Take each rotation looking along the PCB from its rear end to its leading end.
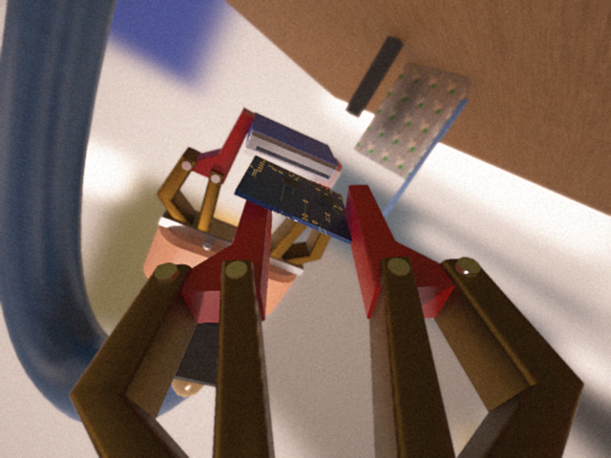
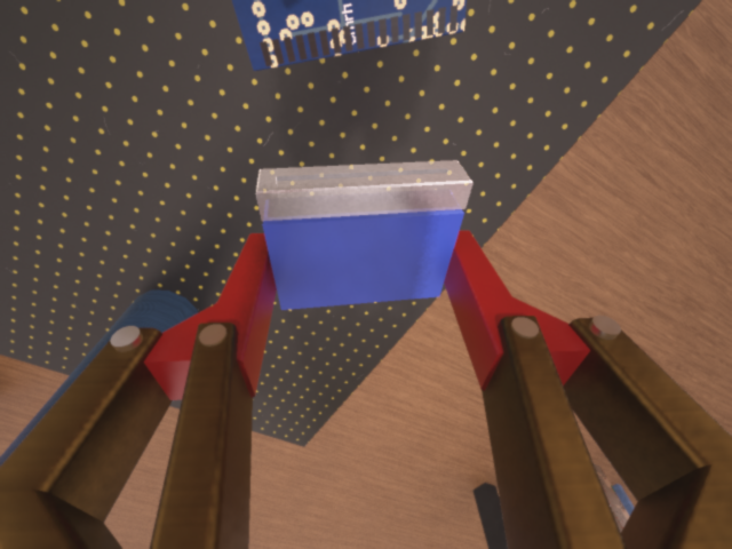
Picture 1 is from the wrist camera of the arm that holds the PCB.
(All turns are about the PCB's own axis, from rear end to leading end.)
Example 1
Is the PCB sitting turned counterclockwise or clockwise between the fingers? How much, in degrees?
Clockwise, 26.0°
